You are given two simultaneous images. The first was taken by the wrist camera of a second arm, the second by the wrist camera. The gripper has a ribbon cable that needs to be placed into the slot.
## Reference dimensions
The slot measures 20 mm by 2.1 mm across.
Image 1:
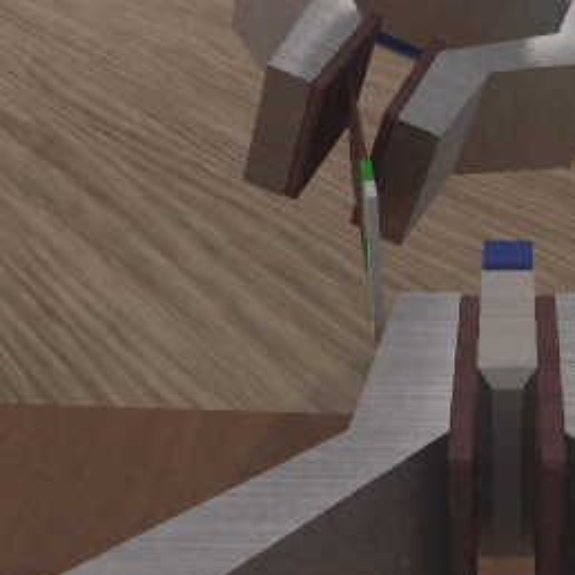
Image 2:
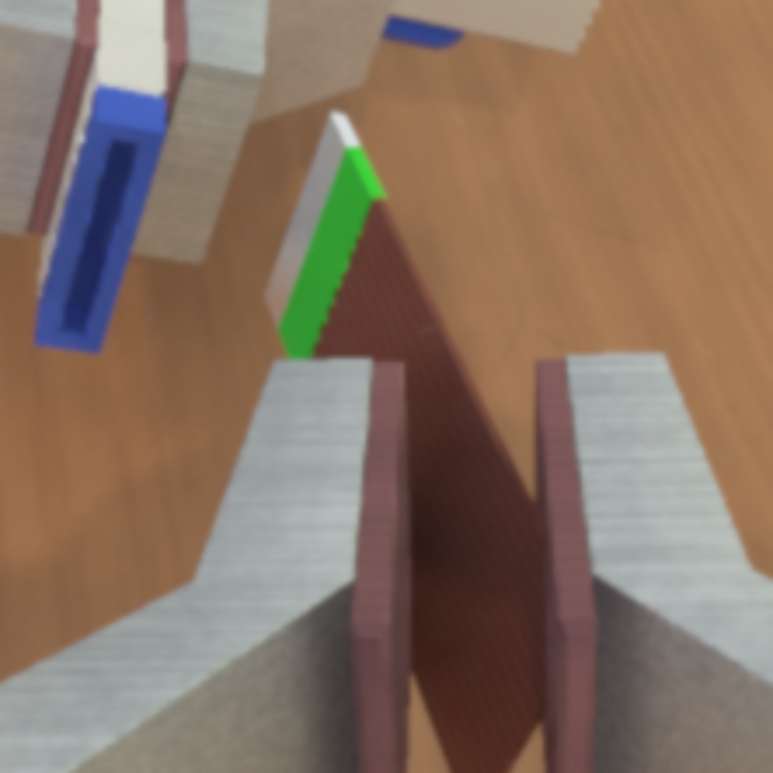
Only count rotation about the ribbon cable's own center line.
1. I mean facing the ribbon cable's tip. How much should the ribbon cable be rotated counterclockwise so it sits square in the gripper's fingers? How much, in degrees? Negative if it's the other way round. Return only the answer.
-21.7
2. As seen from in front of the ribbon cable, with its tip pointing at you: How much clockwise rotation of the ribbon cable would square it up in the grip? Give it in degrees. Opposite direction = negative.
21.7
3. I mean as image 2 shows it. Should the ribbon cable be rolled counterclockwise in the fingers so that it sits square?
Yes
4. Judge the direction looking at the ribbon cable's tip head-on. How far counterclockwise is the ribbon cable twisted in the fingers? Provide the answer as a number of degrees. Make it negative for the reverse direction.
21.7
